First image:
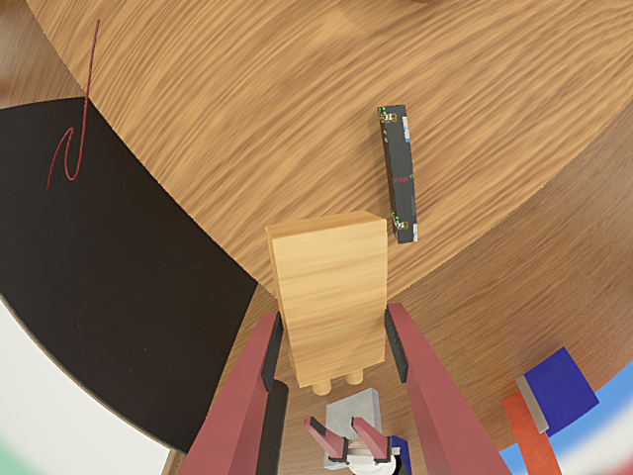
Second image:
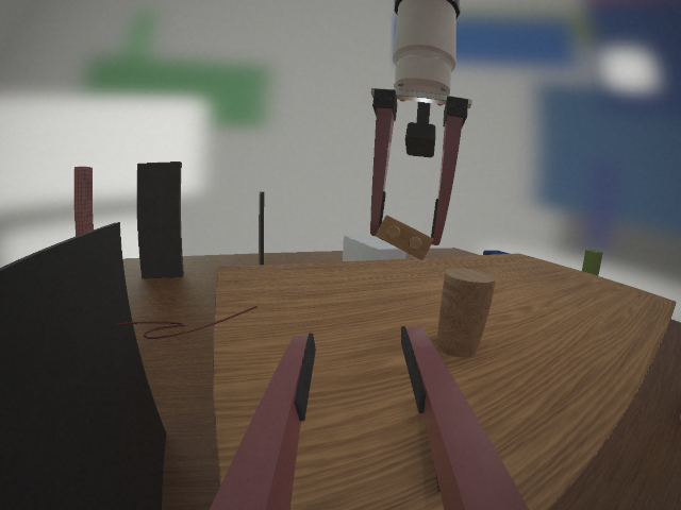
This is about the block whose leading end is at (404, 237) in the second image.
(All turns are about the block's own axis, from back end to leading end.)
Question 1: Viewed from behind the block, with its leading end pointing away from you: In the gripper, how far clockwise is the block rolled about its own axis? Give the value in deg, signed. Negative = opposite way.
-19

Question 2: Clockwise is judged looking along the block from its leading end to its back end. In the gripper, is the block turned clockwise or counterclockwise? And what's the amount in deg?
clockwise, 19°
